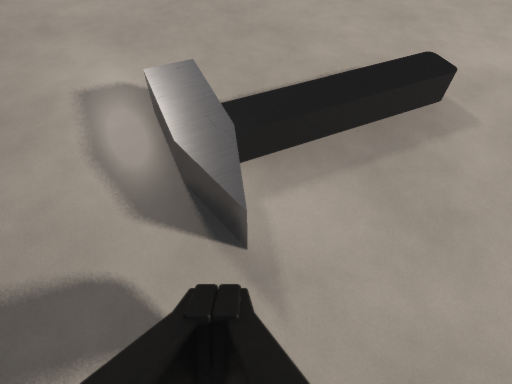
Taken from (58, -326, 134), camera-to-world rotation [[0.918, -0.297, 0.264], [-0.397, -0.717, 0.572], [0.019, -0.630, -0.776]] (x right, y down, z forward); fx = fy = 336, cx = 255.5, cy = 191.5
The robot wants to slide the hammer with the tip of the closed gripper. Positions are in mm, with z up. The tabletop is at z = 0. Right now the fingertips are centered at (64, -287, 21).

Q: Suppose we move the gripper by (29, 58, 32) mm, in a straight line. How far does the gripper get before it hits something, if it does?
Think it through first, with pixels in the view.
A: Path of the gripper's tip: (218, 316) to (234, 116)
Height above the table: 21 mm to 53 mm
Nothing is in the way.
Answer: All the way
